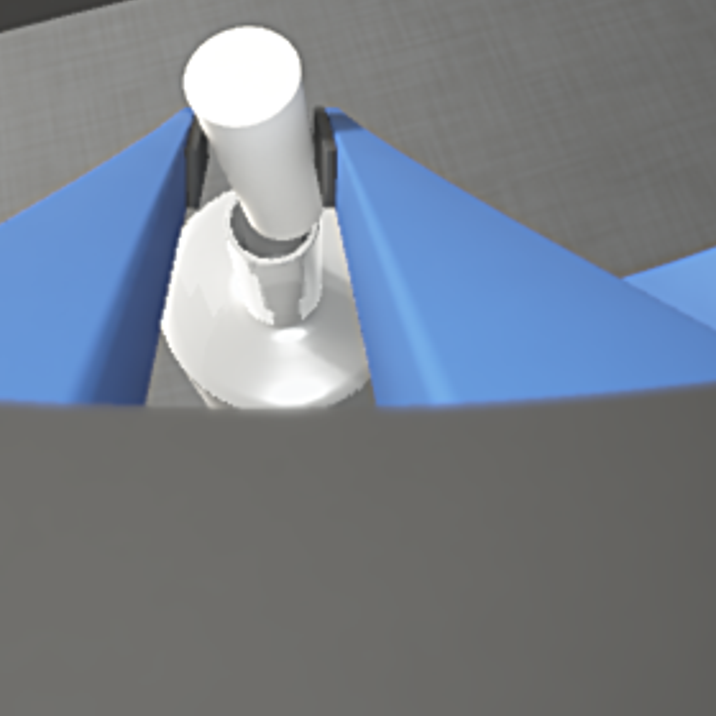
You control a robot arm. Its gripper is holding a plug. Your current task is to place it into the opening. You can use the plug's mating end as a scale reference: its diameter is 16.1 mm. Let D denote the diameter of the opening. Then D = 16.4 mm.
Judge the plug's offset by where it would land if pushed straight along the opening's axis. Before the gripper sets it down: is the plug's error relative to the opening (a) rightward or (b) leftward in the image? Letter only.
a
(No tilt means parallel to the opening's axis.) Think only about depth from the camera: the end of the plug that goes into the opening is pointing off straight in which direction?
Toward the camera
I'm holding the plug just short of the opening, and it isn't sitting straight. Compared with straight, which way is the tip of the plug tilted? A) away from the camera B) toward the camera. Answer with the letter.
B
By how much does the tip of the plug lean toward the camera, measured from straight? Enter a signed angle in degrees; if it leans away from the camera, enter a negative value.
4°
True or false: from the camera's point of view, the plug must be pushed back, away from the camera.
True
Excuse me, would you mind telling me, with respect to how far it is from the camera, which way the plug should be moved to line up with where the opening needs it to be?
Farther from the camera
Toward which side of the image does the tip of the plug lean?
Right
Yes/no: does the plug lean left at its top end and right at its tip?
yes
